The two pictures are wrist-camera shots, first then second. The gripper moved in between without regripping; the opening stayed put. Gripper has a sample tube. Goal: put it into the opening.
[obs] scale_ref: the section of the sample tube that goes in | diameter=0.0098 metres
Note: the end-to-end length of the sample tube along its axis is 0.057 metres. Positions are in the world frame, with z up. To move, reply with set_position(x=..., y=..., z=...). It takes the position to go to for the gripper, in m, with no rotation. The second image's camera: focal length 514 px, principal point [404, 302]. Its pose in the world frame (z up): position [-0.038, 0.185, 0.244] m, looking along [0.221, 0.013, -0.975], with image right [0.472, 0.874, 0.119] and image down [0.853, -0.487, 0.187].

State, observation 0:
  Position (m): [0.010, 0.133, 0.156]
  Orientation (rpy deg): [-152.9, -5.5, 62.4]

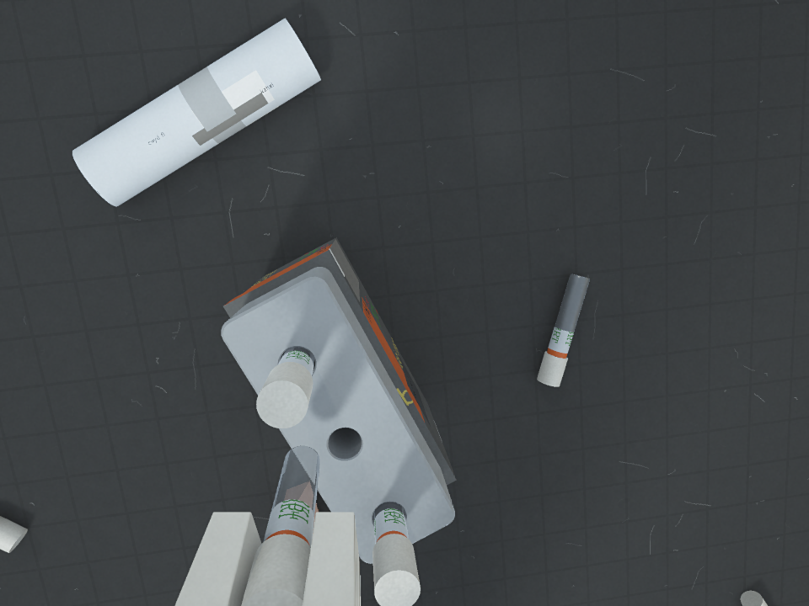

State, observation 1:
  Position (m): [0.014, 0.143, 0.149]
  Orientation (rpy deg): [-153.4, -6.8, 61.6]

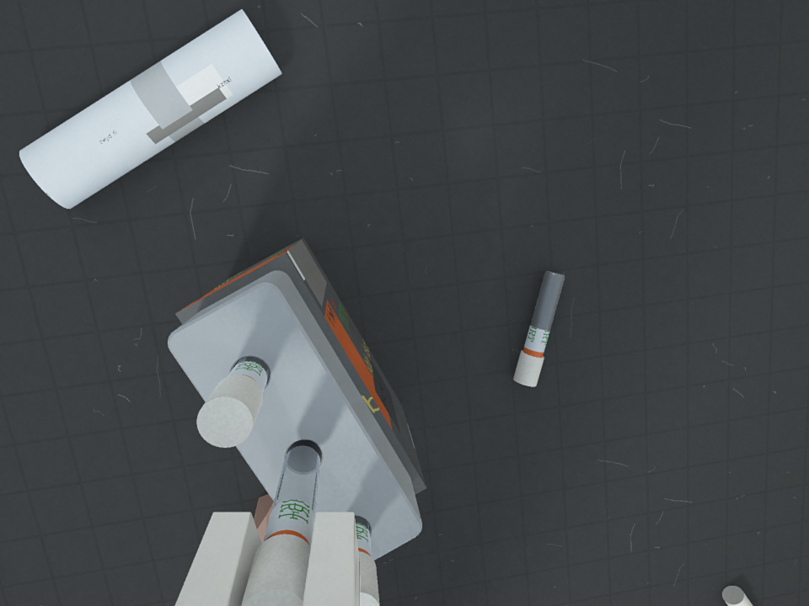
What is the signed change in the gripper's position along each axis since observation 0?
[0.004, 0.010, -0.007]

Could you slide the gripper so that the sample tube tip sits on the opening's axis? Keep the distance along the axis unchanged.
set_position(x=0.016, y=0.142, z=0.149)

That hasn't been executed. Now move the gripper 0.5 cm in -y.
set_position(x=0.014, y=0.138, z=0.149)
